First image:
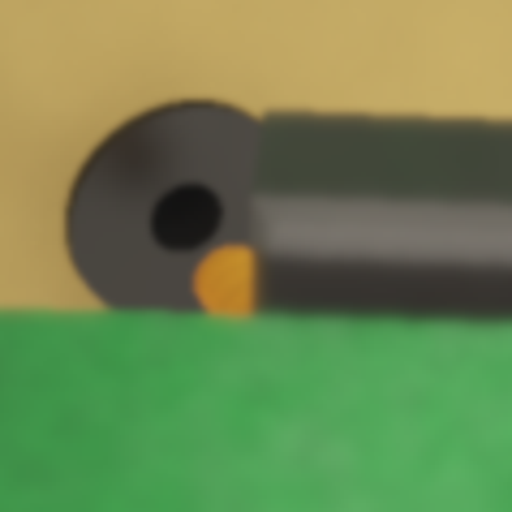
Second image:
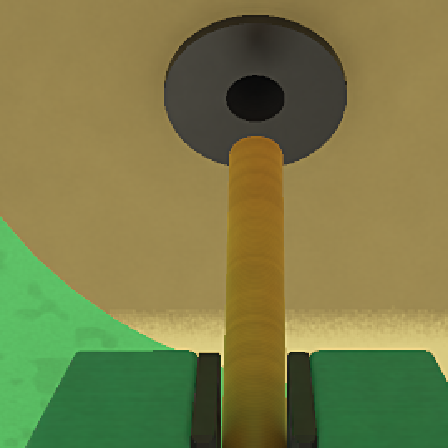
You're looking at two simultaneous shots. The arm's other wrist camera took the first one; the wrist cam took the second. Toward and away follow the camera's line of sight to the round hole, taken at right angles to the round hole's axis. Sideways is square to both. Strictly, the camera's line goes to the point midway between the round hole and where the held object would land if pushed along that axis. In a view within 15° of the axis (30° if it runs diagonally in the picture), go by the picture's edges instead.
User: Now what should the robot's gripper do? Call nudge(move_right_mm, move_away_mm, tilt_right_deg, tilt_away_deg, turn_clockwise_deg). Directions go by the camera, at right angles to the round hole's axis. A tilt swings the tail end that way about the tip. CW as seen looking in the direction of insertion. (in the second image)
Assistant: nudge(0.0, 0.3, 0, 0, 0)
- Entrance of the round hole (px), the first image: (186, 218)
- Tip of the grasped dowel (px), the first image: (228, 277)
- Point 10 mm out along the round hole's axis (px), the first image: (234, 280)
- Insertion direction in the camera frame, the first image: [-0.42, -0.51, 0.75]
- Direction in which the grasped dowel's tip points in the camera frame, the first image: [-0.42, -0.51, 0.75]
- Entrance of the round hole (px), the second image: (255, 98)
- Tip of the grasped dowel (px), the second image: (255, 156)
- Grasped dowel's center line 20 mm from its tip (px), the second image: (255, 307)
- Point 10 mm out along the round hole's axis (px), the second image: (255, 162)
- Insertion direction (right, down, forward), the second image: [0.00, -0.61, 0.79]
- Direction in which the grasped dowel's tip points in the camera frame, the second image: [0.00, -0.61, 0.79]
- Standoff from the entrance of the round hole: 9.5 mm
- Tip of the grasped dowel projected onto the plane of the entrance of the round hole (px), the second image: (255, 96)
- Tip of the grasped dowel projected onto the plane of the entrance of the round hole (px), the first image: (183, 218)
